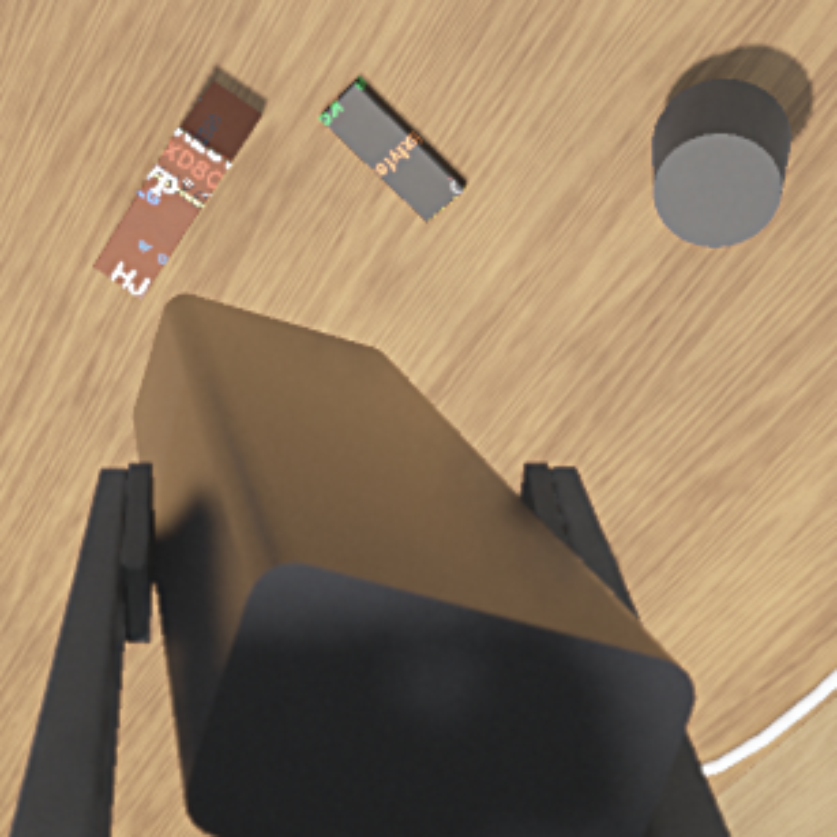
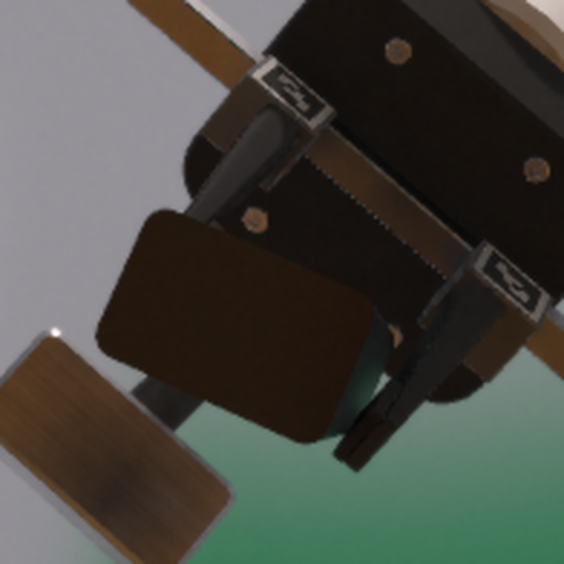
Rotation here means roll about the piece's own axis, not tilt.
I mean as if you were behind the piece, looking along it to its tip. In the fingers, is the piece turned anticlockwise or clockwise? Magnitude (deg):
Clockwise, 17 degrees
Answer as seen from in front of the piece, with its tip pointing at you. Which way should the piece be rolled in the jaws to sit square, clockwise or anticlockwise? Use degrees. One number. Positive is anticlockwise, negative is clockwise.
-17
